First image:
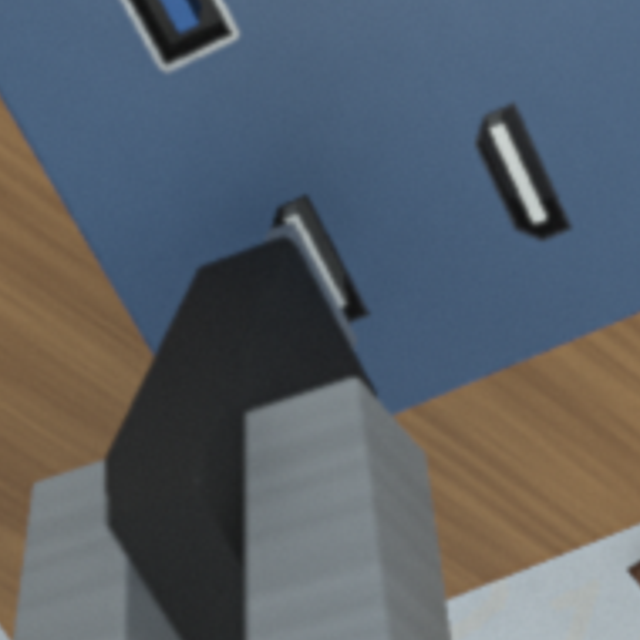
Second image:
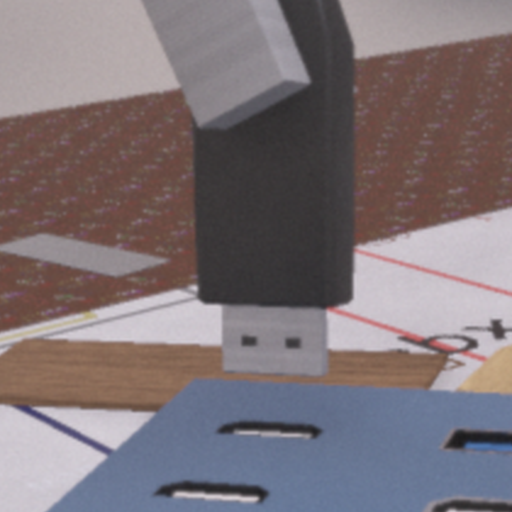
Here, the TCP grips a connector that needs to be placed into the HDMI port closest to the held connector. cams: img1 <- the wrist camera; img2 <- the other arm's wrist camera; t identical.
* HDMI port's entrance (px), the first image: (315, 265)
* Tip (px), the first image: (306, 287)
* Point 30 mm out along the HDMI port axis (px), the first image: (317, 404)
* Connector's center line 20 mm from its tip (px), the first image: (264, 396)
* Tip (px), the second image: (277, 372)
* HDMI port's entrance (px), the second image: (271, 429)
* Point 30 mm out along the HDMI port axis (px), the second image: (251, 203)
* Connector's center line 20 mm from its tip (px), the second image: (275, 216)
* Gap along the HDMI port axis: 7.9 mm
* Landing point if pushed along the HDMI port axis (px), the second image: (282, 428)
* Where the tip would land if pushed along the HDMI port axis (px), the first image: (306, 255)
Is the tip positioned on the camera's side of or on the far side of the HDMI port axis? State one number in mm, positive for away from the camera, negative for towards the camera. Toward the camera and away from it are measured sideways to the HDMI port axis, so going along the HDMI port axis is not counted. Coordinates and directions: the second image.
-0.2
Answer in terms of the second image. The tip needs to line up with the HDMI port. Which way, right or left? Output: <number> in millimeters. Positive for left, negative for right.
1.5
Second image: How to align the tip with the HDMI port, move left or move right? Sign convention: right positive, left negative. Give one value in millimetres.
-1.5
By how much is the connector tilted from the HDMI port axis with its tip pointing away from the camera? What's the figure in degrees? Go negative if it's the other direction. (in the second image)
-11
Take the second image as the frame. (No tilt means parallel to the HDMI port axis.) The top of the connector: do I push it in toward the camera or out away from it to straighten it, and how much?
In toward the camera, 11 degrees
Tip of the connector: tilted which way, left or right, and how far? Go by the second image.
4° to the left
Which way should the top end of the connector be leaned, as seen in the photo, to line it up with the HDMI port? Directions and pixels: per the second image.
Left
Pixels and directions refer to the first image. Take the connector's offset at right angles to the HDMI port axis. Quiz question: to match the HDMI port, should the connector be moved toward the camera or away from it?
Away from it
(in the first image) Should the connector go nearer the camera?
No
